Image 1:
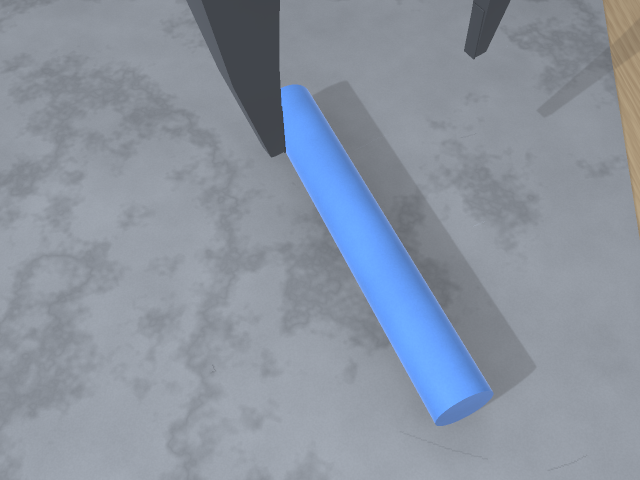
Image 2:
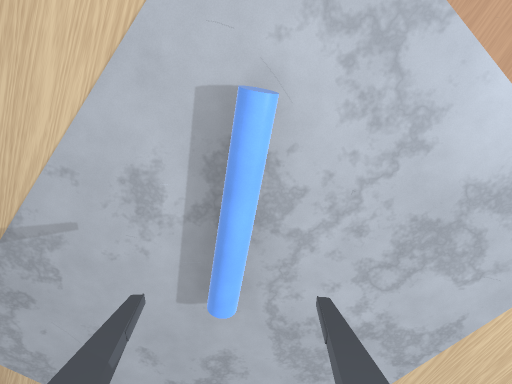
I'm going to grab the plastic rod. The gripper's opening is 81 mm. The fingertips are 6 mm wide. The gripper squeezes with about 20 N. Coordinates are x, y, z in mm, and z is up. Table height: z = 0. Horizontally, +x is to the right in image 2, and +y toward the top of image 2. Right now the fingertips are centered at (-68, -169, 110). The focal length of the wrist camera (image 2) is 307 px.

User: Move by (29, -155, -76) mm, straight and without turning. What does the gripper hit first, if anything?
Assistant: Nothing
